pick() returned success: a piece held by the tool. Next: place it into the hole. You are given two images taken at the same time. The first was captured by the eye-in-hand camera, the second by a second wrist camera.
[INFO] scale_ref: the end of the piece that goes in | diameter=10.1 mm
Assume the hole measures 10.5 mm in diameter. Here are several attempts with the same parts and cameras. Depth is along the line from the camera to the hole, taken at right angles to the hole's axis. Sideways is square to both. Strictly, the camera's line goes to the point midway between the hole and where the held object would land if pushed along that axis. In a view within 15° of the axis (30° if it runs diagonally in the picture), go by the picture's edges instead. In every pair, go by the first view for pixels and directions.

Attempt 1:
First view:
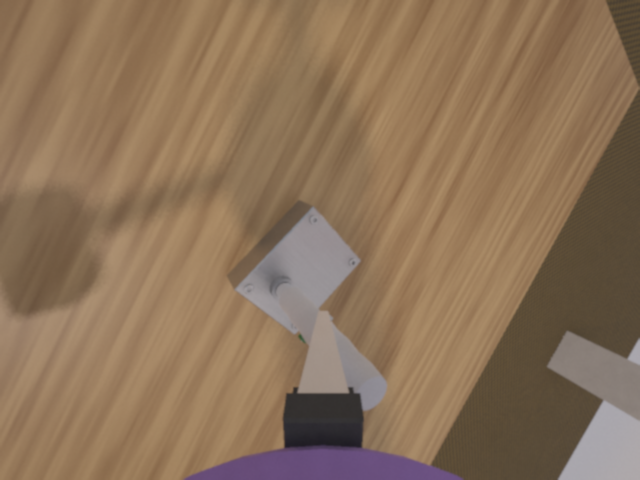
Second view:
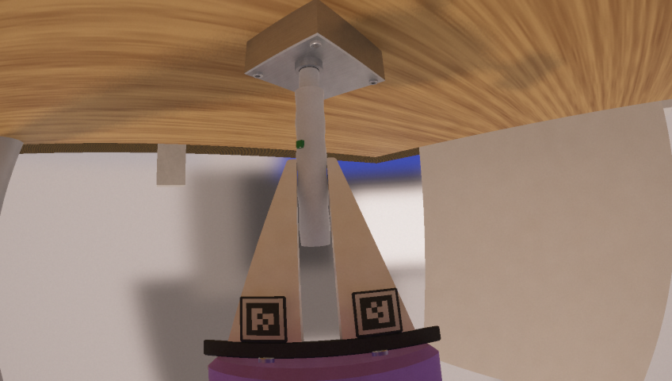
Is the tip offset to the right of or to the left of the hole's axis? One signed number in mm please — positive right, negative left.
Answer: 0.0
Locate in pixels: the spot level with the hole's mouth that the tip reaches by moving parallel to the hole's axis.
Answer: (284,290)

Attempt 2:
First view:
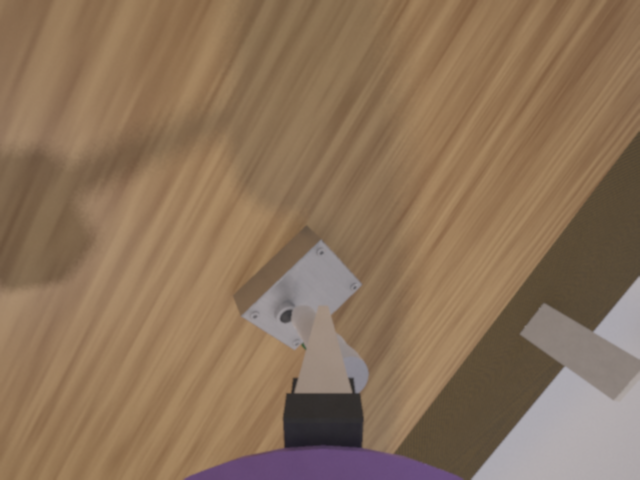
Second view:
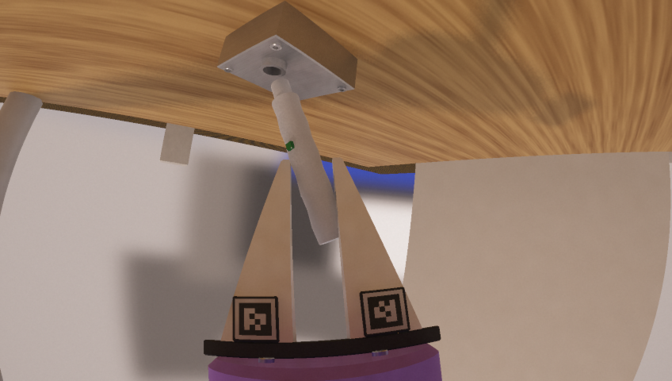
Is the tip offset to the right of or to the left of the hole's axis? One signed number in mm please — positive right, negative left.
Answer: 7.2
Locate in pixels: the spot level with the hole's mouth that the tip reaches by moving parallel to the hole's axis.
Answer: (297,308)

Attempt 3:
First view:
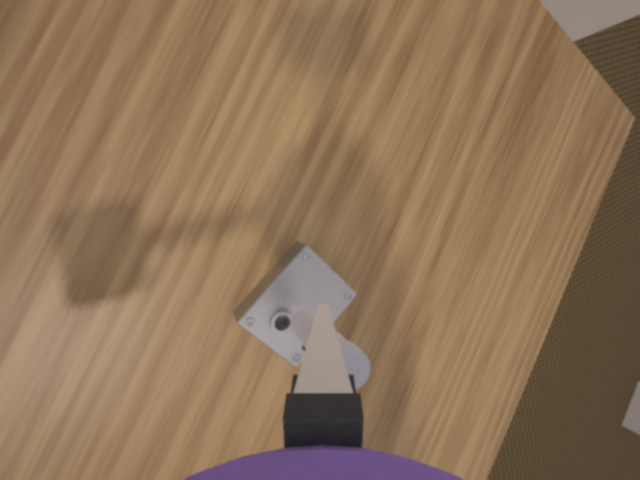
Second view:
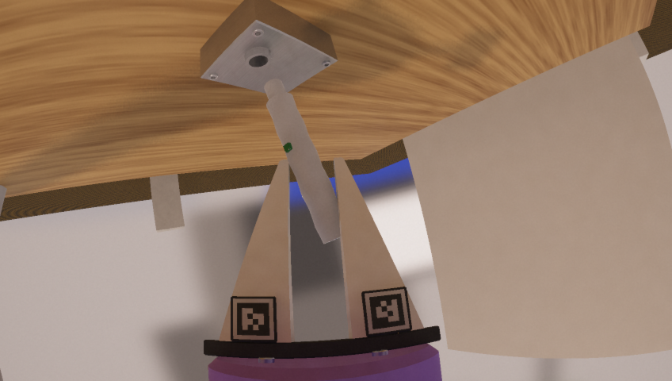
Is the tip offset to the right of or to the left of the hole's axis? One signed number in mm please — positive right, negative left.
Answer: 6.9
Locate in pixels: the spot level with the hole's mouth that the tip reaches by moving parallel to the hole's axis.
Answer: (292,312)

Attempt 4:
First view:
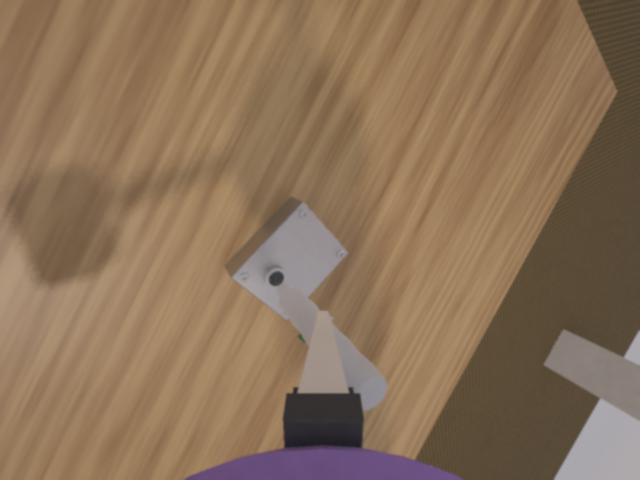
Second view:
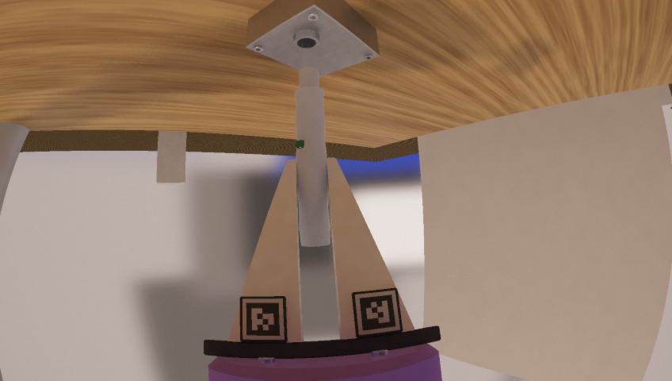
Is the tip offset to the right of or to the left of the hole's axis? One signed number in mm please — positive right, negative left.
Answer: -1.2
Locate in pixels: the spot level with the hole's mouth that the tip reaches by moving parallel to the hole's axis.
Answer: (273,277)

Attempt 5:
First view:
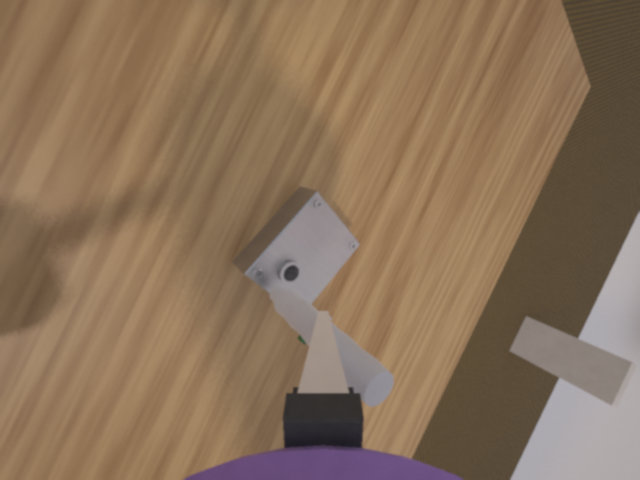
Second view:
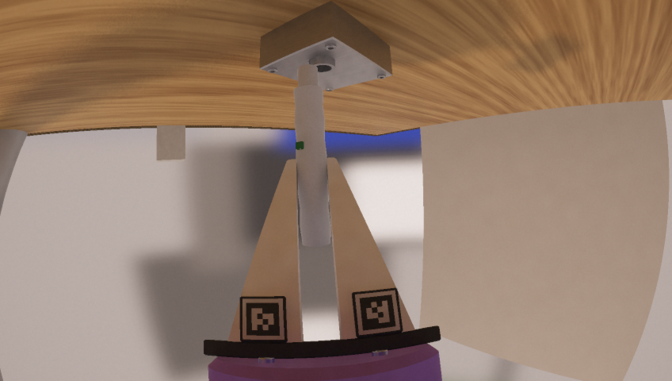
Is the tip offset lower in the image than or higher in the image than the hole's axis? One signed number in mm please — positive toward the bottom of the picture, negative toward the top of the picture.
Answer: 13.8
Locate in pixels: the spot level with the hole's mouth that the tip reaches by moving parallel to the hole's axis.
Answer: (274,290)

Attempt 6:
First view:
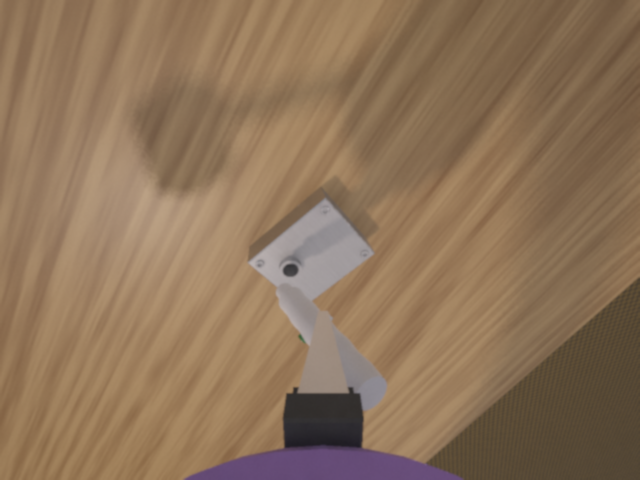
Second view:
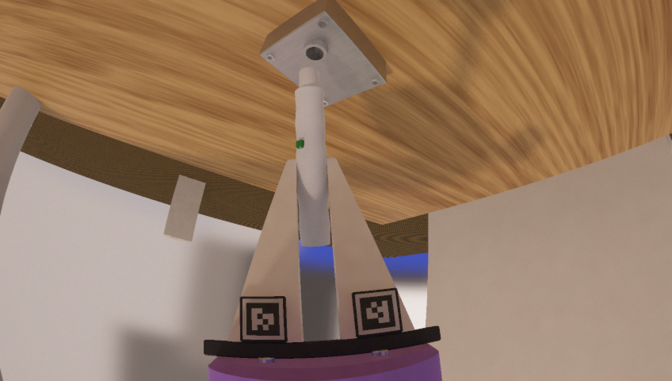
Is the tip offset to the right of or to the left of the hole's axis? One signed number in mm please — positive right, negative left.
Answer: -5.0
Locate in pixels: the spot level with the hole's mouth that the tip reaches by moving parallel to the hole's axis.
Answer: (282,271)
